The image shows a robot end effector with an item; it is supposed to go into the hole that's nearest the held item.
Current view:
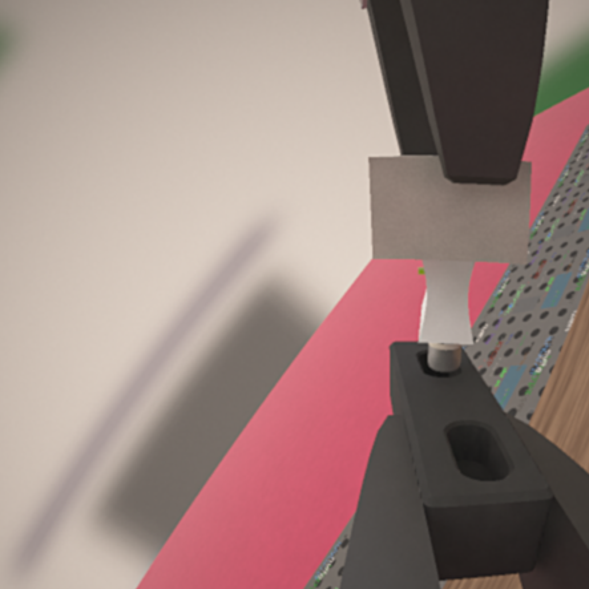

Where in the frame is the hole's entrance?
[437, 362]
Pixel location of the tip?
[444, 355]
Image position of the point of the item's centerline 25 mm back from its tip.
[446, 286]
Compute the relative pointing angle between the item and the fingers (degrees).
8
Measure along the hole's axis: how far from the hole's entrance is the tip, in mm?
4.3 mm
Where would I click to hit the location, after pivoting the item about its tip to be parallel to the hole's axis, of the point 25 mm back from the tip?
[445, 284]
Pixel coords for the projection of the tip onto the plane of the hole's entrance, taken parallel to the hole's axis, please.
[443, 367]
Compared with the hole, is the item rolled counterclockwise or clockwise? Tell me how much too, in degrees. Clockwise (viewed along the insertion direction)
10° clockwise
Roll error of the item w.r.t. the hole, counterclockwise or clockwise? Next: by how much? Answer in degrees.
10° clockwise
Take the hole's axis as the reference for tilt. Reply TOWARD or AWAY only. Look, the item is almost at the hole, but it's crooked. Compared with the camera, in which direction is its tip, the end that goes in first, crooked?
AWAY
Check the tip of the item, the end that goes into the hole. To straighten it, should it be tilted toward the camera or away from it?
Toward the camera
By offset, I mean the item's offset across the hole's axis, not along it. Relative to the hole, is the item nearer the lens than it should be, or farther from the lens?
Nearer
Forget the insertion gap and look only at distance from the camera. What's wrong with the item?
Too close to the camera.
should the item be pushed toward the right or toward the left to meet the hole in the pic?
toward the left
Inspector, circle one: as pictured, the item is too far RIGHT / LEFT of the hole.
Right
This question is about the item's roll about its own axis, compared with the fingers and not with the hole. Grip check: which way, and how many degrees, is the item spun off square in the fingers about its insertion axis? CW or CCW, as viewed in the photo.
CW 10°
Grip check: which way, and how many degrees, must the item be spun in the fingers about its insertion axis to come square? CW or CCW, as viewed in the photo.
CCW 10°
